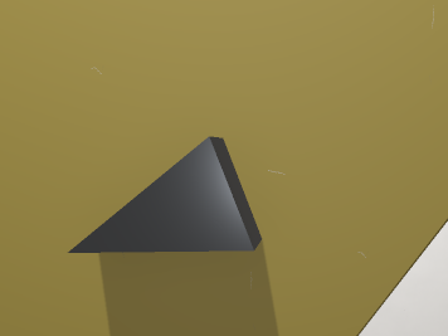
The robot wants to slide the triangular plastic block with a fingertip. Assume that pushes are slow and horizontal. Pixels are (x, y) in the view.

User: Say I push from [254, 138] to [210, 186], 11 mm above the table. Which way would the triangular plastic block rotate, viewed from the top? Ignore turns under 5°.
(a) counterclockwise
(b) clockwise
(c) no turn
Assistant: c
